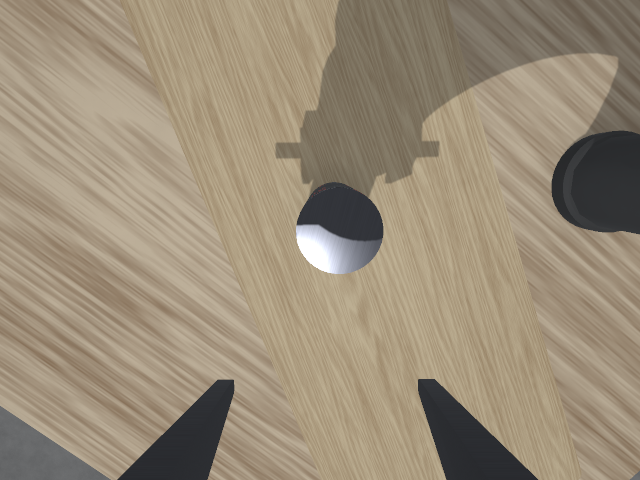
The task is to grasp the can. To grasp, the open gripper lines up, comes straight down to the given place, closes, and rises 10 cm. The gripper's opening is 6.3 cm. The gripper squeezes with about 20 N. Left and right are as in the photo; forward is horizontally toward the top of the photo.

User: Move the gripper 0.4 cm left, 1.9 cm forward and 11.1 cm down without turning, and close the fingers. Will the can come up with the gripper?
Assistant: No.
